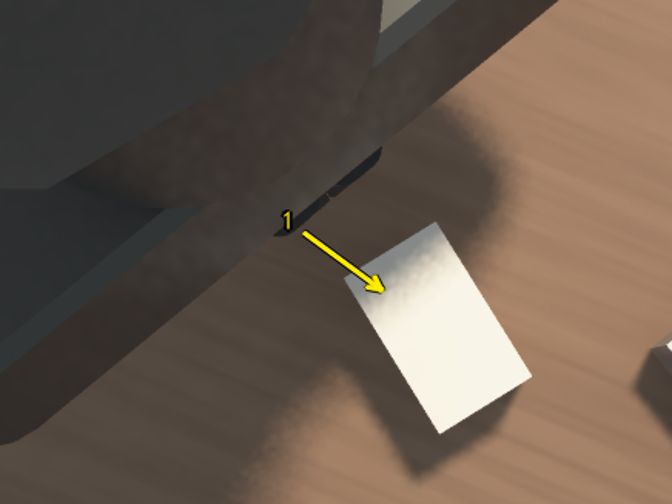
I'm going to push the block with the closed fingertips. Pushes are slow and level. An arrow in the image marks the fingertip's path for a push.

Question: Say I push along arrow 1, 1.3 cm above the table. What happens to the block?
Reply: It slides along with almost no turn.
